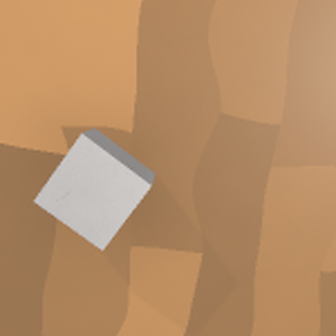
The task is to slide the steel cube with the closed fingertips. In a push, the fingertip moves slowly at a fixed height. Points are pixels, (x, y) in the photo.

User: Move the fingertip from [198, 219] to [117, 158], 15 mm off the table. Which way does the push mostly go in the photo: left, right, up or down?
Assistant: left

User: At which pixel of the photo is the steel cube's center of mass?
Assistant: [98, 186]

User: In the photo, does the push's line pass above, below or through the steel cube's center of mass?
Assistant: Above it

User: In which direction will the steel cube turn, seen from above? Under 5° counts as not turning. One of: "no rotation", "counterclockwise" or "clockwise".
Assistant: counterclockwise
